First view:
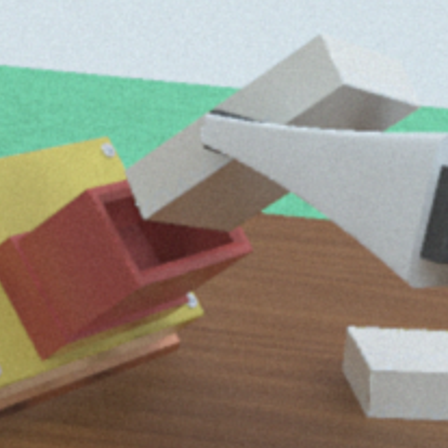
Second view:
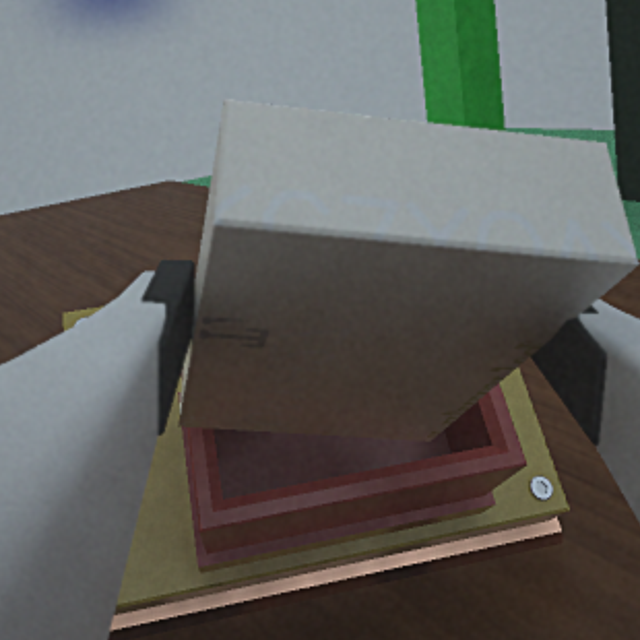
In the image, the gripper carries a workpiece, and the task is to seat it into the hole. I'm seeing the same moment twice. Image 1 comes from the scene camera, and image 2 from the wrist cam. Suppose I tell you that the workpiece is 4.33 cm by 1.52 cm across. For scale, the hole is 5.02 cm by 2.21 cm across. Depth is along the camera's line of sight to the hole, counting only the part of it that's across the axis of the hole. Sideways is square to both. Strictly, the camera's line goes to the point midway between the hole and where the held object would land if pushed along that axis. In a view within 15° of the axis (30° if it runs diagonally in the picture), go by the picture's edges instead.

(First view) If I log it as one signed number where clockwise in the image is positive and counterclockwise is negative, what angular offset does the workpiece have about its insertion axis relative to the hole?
12.0°
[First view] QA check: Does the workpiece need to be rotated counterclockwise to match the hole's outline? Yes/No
Yes
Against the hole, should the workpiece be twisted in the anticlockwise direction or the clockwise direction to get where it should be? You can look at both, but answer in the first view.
anticlockwise
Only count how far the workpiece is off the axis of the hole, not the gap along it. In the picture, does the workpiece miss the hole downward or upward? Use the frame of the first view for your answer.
It misses upward in the picture.
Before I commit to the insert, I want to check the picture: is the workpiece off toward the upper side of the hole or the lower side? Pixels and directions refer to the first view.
It's off toward the upper side in the picture.
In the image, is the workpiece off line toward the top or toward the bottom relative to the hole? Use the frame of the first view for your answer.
Toward the top
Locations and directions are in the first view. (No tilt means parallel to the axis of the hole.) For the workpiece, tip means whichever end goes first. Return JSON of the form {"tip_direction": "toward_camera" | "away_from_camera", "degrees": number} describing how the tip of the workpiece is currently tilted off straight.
{"tip_direction": "toward_camera", "degrees": 6.7}
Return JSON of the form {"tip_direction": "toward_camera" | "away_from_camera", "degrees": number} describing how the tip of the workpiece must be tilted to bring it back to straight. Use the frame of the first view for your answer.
{"tip_direction": "away_from_camera", "degrees": 6.7}
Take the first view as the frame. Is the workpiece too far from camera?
No
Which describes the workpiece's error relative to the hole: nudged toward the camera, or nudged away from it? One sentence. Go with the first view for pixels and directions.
It's nudged toward the camera.
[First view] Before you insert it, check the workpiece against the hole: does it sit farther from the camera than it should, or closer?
Closer
